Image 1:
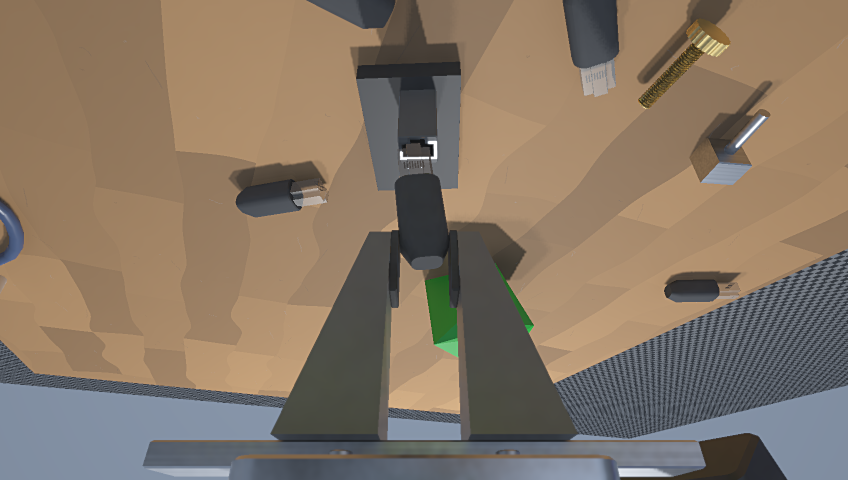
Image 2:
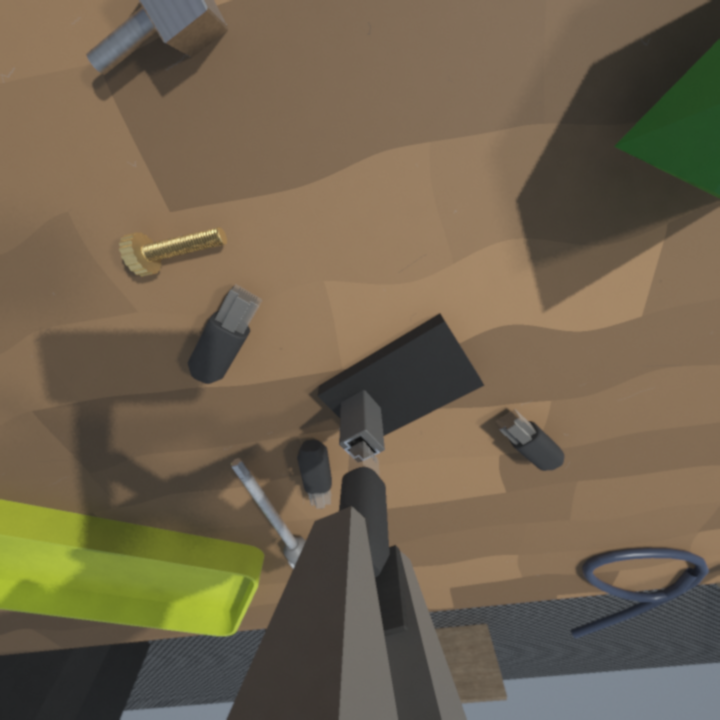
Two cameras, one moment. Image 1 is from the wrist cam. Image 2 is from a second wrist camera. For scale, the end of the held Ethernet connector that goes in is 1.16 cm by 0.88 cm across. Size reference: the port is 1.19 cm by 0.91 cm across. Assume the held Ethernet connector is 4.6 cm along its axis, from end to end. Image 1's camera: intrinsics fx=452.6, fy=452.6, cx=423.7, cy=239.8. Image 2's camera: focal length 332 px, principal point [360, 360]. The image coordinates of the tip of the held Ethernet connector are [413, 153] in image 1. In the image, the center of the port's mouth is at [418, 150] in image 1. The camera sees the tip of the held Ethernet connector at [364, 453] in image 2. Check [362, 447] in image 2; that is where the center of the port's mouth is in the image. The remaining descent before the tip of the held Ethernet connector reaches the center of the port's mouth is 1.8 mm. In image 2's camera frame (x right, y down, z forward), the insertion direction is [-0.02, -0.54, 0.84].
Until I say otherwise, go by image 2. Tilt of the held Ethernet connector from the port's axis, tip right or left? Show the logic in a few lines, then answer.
Tip at [364, 453]
20 mm back along its center line: [363, 493]
If it were straight, that would be at [366, 497]
The difference has a component of 2.2 px left
At about 2.84 px/mm, that's 2.2 / 2.84 = 0.8 mm
Its back end leans asin(0.8 / 20) = 2° that way, so its tip points right
So: right

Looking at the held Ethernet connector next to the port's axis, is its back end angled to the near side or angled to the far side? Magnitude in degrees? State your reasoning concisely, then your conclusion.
Tip at [364, 453]
20 mm back along its center line: [363, 493]
If it were straight, that would be at [366, 497]
The difference has a component of 3.5 px to the near side
At about 1.77 px/mm, that's 3.5 / 1.77 = 2.0 mm
Its back end leans asin(2.0 / 20) = 6° that way, so its tip points to the far side
So: near side, 6 degrees
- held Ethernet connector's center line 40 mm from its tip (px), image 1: [424, 246]
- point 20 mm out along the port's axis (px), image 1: [417, 192]
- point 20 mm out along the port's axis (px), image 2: [363, 490]
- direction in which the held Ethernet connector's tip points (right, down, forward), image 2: [0.02, -0.45, 0.89]
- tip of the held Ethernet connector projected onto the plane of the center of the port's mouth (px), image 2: [364, 450]
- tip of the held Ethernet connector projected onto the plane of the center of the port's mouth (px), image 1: [413, 150]

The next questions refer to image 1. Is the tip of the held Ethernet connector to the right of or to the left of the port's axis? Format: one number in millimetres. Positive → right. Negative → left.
-1.8
